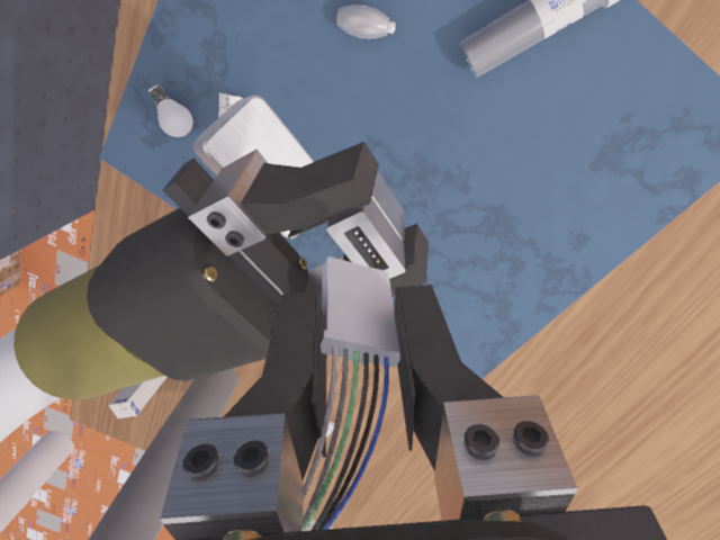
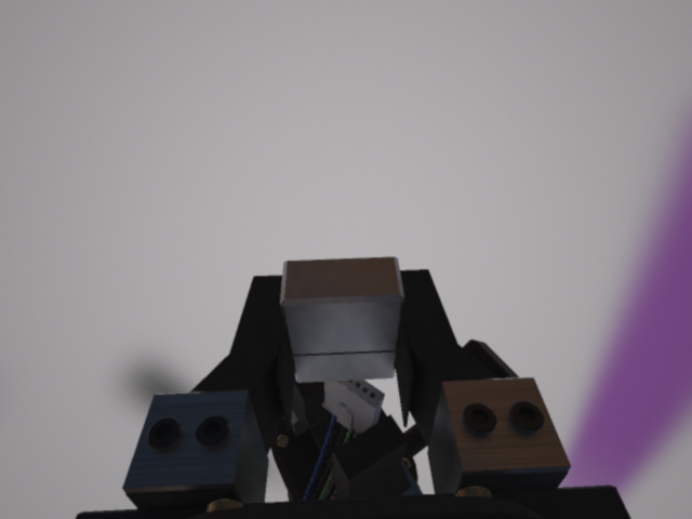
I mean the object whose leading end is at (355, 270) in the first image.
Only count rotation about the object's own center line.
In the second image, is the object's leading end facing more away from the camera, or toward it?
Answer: toward
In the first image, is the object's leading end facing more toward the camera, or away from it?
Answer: away
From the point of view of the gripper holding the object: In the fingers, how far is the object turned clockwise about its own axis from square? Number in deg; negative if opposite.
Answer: 23
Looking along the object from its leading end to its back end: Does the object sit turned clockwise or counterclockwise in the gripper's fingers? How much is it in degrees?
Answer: counterclockwise, 23 deg
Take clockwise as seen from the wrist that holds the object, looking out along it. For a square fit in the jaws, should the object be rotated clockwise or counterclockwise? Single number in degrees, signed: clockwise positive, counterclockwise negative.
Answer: -23
